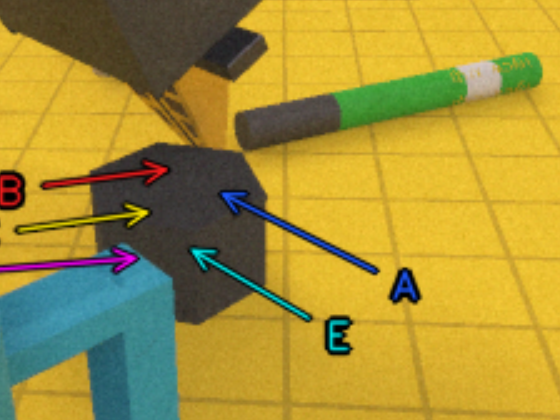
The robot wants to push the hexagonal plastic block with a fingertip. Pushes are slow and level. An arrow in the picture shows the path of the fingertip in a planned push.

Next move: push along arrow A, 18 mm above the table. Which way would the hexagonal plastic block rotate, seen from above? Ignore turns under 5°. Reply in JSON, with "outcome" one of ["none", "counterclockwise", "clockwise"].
{"outcome": "counterclockwise"}
